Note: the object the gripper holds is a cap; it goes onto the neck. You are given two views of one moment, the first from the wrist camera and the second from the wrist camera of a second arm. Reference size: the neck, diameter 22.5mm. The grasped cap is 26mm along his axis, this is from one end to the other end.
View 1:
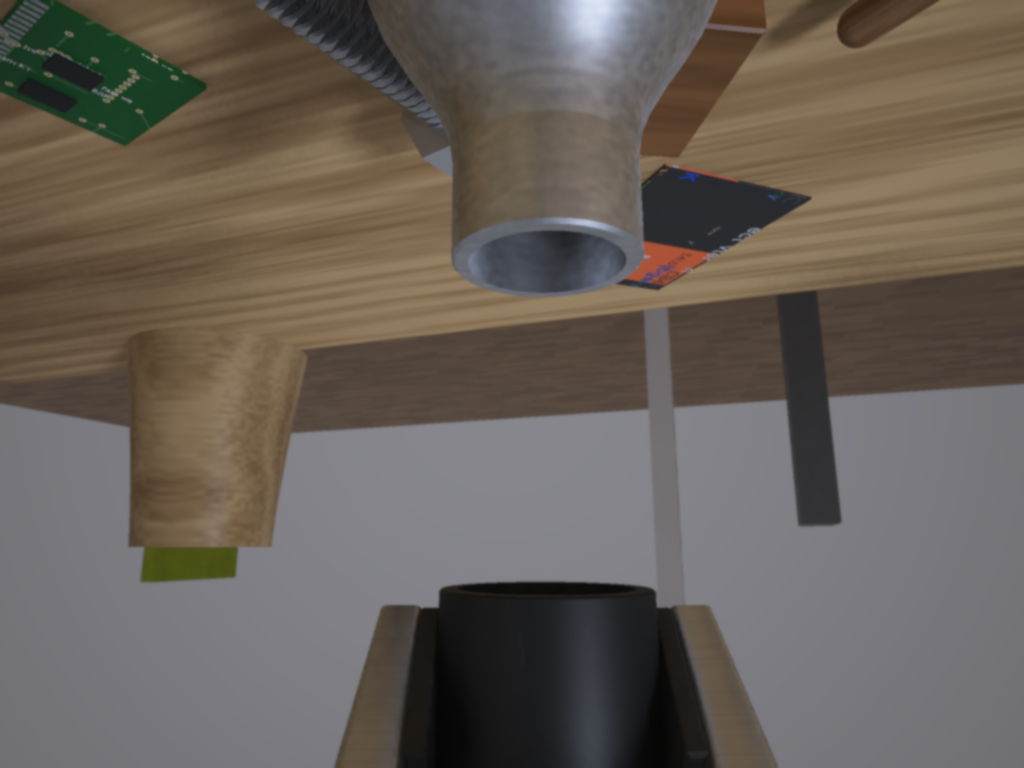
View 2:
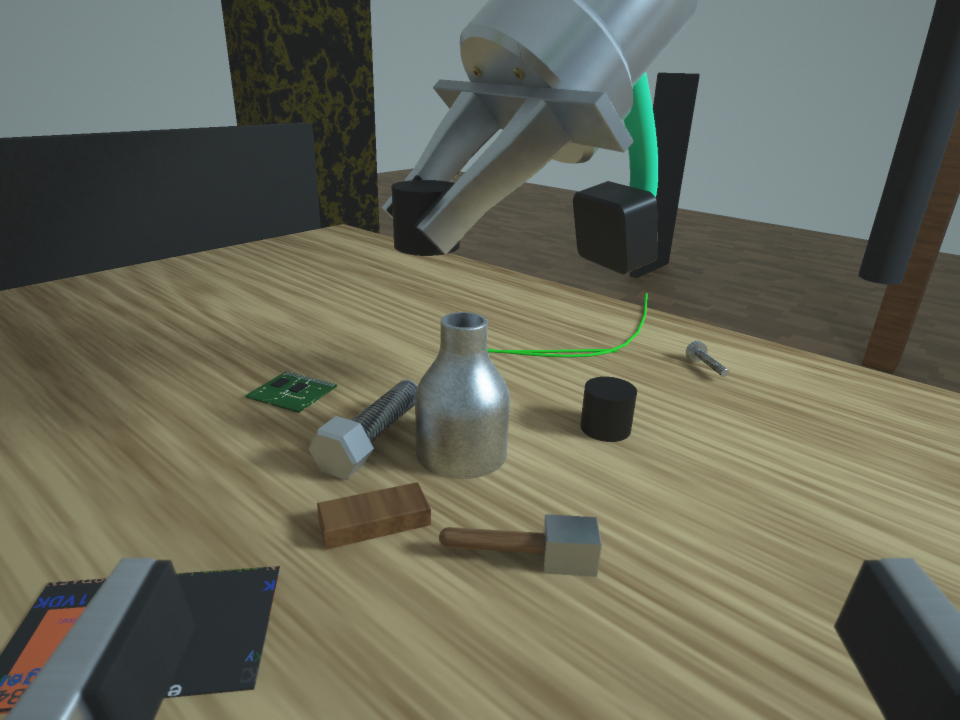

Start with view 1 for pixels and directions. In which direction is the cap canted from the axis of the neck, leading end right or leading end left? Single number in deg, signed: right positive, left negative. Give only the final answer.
0
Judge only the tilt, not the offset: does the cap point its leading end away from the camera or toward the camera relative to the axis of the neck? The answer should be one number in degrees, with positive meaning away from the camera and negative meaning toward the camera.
-1
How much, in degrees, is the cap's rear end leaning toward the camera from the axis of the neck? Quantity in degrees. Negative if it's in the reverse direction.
-1
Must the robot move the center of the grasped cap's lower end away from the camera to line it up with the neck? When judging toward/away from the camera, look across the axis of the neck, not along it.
No
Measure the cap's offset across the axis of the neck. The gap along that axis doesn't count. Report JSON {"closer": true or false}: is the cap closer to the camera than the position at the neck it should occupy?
{"closer": false}
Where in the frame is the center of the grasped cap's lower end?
(546, 588)
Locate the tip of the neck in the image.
(546, 265)
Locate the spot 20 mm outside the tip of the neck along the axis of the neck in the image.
(549, 433)
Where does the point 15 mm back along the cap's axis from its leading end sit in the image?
(548, 710)
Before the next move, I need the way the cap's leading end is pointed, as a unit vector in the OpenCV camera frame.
[0.00, -0.98, 0.22]
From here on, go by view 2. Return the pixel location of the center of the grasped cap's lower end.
(427, 246)
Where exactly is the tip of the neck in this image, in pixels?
(464, 320)
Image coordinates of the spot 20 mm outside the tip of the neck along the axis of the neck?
(465, 279)
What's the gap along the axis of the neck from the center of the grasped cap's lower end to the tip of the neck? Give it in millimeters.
38 mm
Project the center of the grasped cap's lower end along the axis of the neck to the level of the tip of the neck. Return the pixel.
(427, 327)
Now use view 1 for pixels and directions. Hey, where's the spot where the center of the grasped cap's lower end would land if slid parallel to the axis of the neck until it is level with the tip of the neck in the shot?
(542, 317)
